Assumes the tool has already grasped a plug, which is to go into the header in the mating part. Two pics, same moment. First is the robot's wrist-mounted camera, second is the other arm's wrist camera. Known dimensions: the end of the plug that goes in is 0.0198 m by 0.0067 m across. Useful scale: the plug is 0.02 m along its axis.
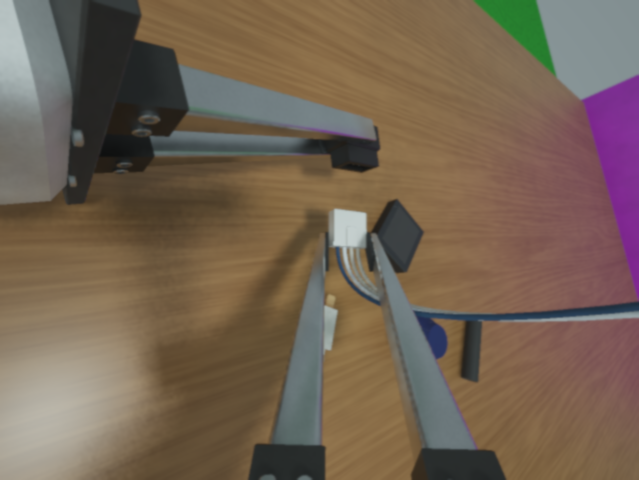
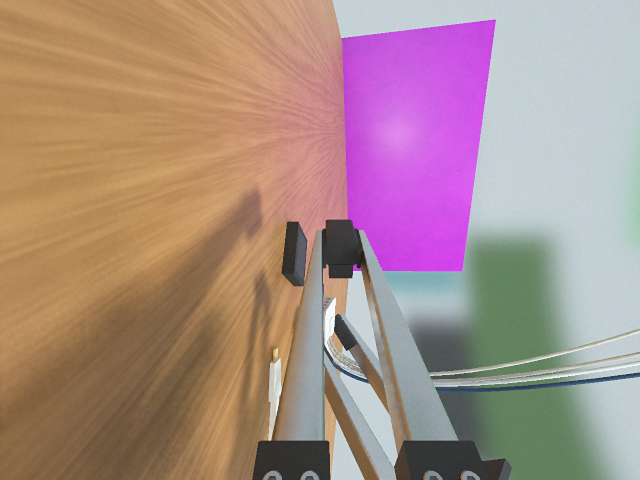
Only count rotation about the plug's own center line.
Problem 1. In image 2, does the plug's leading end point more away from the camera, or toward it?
Toward
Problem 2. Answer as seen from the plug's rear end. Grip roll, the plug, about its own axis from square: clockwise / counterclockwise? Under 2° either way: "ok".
Clockwise
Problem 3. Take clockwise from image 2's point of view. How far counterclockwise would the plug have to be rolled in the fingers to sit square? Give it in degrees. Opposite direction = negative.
-25.2
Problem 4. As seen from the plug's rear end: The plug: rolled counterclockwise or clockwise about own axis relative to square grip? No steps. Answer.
Clockwise
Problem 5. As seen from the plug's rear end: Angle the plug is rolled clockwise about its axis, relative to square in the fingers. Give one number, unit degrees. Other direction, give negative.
25.2
